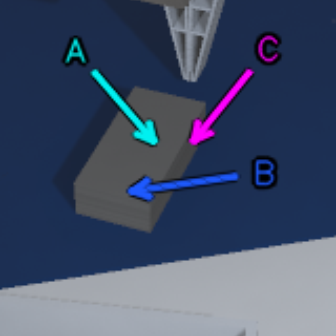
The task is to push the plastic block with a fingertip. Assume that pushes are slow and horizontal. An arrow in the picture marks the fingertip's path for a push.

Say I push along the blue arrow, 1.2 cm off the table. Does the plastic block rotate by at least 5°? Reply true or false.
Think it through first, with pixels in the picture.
The push goes from (235, 176) to (132, 191).
In the picture, it goes mostly left.
The center of mass is at (142, 157). Projected to the push's height, it's at (142, 152).
The push's line passes below the center of mass.
Pushing left, below the center of mass, turns it clockwise.
Answer: true
